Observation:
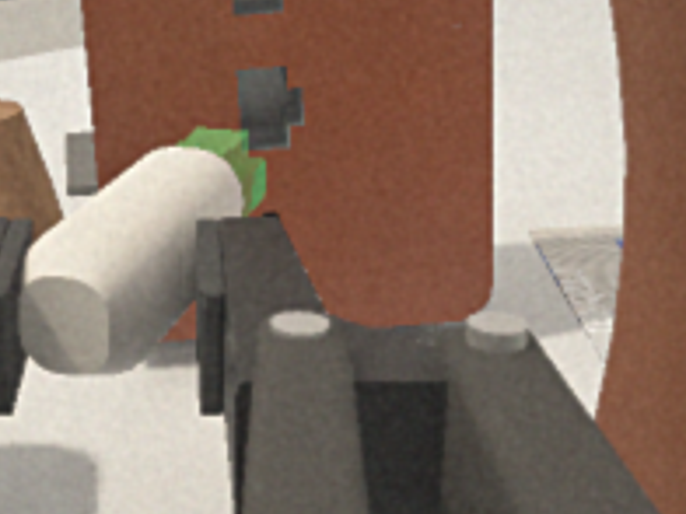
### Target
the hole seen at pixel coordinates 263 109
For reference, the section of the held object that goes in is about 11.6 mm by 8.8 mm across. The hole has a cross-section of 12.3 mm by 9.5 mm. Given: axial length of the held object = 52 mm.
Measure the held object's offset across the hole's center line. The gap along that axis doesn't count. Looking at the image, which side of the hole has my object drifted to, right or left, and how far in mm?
Left, 6.8 mm
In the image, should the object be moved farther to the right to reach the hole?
Yes
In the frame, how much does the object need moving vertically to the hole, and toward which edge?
2.5 mm, toward the top edge
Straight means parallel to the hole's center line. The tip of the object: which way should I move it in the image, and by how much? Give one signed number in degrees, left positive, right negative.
19°
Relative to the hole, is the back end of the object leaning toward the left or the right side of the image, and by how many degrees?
Toward the left side, 19 degrees
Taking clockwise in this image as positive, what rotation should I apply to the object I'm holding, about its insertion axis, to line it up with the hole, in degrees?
-4°
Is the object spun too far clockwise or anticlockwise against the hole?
clockwise
